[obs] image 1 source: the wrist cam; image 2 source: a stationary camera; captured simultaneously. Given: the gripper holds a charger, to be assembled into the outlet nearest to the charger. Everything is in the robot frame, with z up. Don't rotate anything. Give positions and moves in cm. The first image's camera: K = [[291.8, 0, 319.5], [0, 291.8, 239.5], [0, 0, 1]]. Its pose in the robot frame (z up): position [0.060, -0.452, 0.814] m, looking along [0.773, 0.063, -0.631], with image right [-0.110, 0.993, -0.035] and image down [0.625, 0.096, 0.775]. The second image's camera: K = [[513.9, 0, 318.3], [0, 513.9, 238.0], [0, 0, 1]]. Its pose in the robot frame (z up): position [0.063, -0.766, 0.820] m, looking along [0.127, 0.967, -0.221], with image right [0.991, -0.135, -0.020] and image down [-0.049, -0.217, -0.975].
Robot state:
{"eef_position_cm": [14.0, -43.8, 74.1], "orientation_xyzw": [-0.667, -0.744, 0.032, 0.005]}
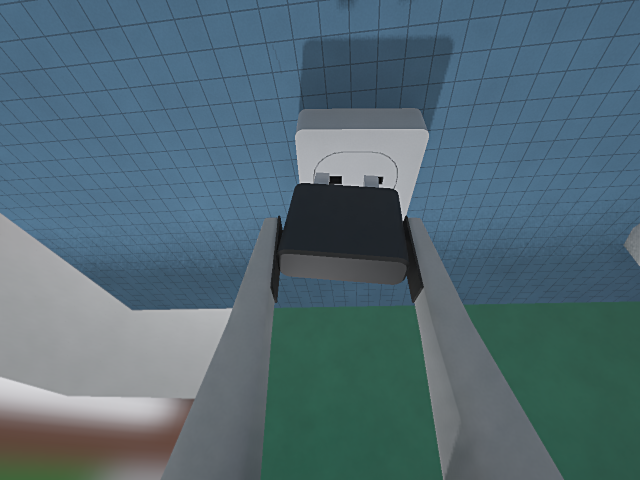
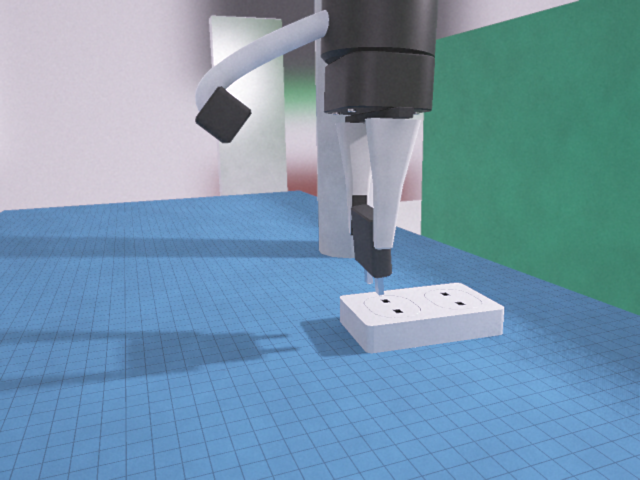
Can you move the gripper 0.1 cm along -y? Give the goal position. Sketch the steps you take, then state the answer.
Now at [14.0, -43.8, 74.1]
Move by [0.0, -0.1, 0.0]
x: 14.0 + 0.0 = 14.0
y: -43.8 - 0.1 = -43.9
z: 74.1 + 0.0 = 74.1
=> [14.0, -43.9, 74.1]
